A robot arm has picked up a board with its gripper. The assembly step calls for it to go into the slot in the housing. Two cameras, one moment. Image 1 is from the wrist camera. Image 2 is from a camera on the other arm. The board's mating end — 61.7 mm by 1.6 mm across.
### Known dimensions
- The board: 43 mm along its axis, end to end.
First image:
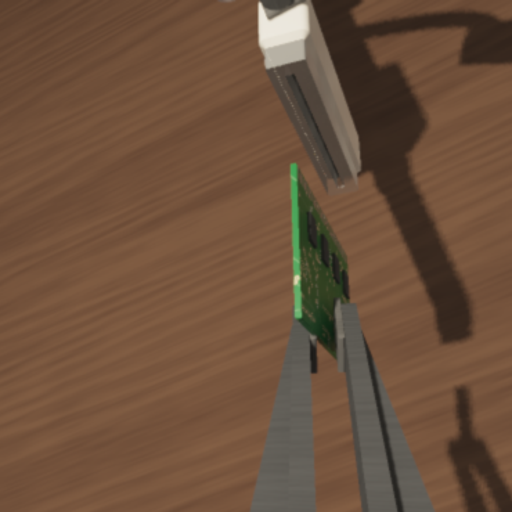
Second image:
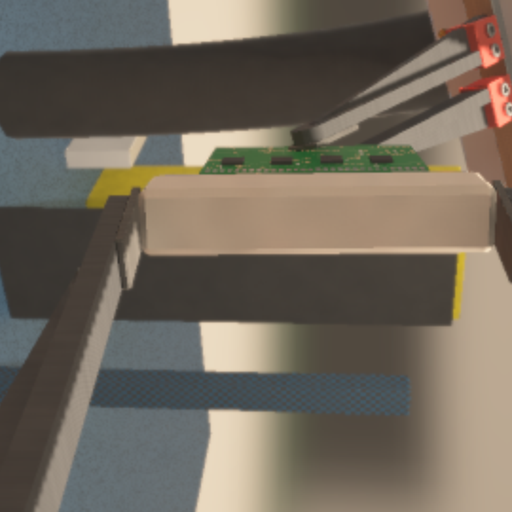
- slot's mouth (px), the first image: (319, 139)
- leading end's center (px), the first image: (323, 216)
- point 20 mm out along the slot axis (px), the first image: (322, 194)
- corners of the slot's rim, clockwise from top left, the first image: (285, 76), (294, 74), (344, 186), (337, 188)
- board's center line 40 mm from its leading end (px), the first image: (328, 340)
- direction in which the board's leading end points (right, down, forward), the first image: [-0.03, -0.95, 0.30]
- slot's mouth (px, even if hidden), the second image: (314, 197)
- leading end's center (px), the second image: (313, 174)
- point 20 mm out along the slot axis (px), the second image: (313, 179)
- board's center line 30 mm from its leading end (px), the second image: (312, 155)
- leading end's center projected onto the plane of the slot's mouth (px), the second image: (315, 197)
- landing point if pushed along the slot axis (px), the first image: (318, 138)
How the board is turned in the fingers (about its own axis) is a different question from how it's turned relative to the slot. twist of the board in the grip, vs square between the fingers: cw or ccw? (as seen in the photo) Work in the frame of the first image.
ccw
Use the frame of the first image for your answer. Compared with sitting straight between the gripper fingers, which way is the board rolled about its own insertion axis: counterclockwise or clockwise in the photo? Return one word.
counterclockwise
